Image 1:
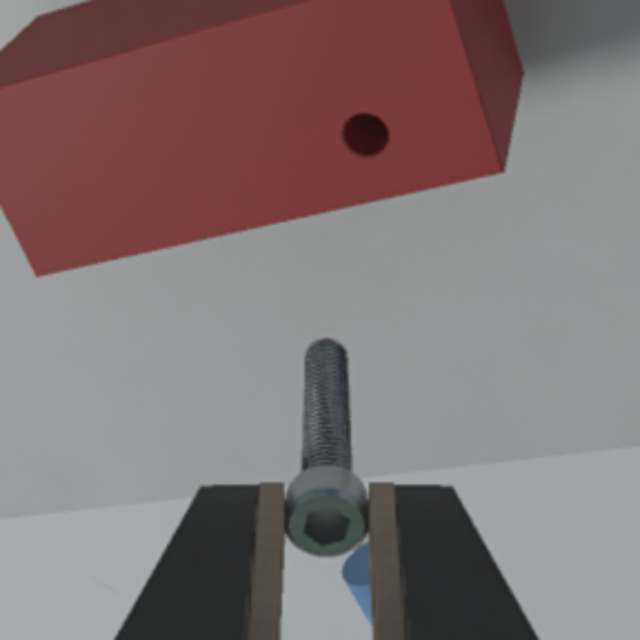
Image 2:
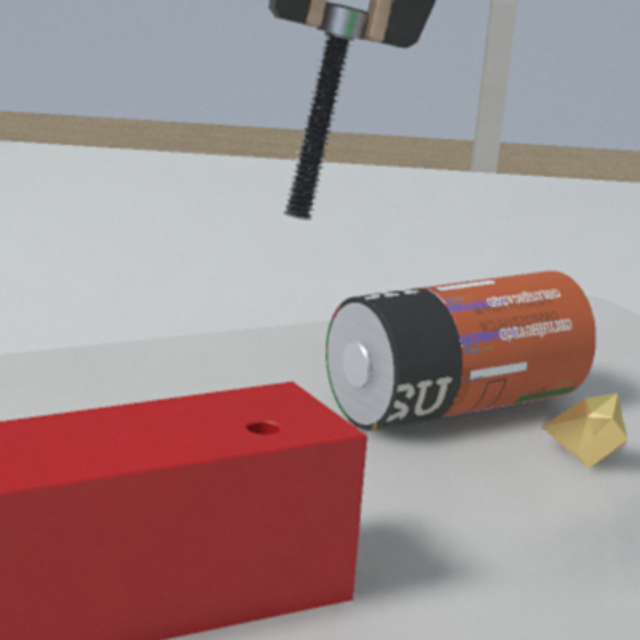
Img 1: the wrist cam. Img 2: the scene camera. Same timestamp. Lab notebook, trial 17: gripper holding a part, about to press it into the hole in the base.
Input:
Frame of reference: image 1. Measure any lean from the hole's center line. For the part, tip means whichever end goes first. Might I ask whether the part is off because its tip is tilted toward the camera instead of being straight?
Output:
No

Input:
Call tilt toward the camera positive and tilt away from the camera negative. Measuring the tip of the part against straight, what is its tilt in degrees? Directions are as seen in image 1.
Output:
-10°

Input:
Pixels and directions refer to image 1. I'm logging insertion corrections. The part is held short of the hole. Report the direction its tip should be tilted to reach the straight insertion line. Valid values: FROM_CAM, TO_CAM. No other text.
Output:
TO_CAM

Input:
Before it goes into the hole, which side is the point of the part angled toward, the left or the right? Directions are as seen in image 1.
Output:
It's angled toward the left.

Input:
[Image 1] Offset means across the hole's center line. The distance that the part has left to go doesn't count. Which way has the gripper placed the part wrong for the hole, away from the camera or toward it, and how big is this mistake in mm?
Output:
Away from the camera, 6.9 mm.

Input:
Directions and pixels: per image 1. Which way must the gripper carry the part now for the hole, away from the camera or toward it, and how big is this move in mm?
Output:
Toward the camera, 6.9 mm.

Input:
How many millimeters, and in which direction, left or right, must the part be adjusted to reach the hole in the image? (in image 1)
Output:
5.0 mm, left

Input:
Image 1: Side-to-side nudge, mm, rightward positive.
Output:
-5.0 mm
